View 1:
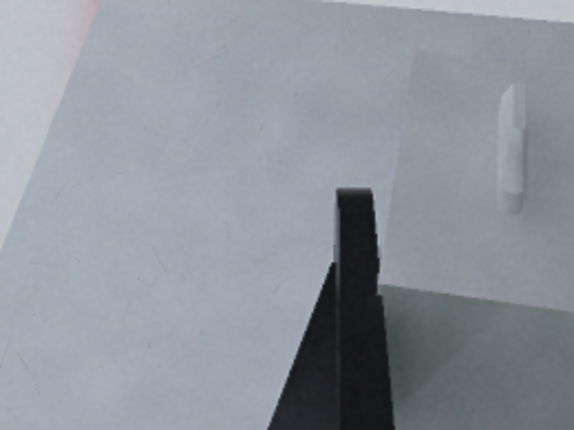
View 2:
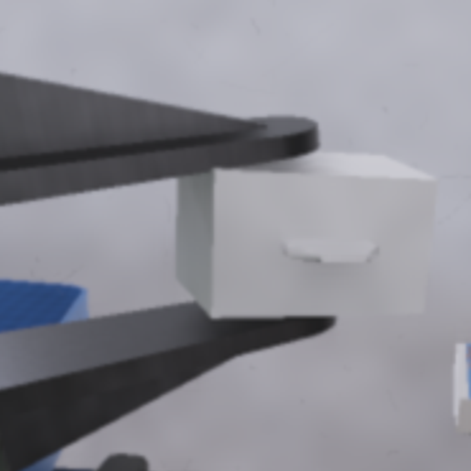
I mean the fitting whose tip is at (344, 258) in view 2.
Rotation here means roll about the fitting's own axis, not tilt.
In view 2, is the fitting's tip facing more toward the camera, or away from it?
Toward
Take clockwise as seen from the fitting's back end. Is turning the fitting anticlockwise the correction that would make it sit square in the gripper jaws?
No
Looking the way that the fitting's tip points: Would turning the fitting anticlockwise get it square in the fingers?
No
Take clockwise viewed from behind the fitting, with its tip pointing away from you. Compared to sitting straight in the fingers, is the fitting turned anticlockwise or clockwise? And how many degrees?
10.2 degrees anticlockwise
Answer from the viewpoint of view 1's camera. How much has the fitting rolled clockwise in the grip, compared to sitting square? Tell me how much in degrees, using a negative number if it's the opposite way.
10.2
